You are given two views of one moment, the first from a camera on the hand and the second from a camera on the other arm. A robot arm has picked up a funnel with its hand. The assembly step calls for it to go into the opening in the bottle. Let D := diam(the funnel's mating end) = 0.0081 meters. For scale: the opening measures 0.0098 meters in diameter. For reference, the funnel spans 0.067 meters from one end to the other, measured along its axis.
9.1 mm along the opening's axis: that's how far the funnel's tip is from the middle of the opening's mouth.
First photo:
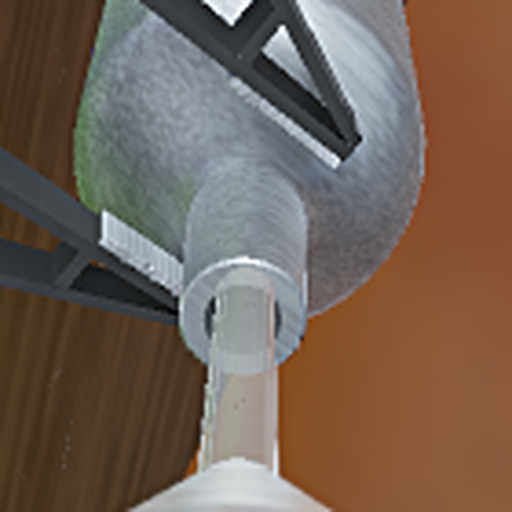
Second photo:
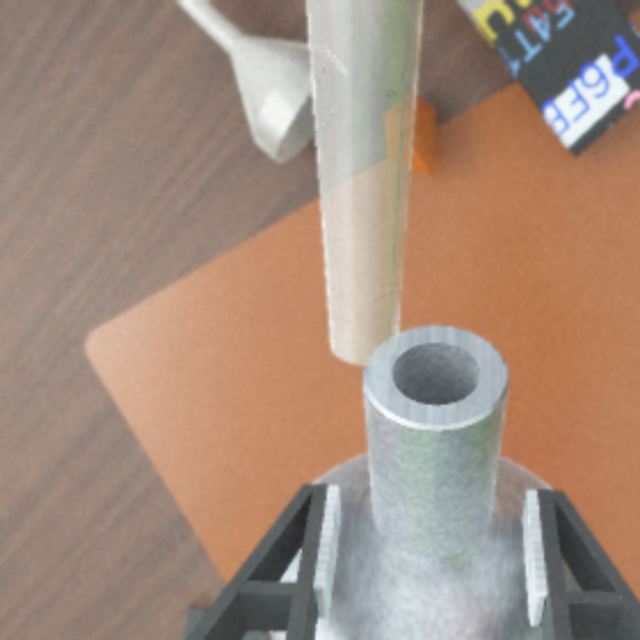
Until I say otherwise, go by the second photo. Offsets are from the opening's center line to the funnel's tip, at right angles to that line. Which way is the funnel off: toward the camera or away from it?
Toward the camera, 5.1 mm.

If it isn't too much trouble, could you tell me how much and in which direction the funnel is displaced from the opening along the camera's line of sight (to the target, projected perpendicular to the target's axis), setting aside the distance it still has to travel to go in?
5.1 mm toward the camera

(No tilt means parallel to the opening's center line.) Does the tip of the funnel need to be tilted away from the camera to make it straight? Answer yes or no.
yes
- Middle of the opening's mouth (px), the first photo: (242, 320)
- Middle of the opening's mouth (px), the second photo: (436, 373)

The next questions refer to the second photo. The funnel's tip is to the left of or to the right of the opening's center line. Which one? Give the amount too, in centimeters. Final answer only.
0.74 cm left

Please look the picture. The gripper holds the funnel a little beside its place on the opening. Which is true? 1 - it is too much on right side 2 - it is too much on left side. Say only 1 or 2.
2
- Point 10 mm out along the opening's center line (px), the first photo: (240, 365)
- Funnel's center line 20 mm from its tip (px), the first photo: (240, 401)
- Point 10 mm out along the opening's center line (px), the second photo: (438, 299)
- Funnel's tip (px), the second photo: (364, 342)
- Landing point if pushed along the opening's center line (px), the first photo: (246, 253)

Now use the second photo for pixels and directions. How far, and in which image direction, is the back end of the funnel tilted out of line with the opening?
3° to the right
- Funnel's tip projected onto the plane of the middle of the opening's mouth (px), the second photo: (368, 408)
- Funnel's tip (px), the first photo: (245, 292)

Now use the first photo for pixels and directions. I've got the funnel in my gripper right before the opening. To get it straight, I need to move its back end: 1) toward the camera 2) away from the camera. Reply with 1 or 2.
1
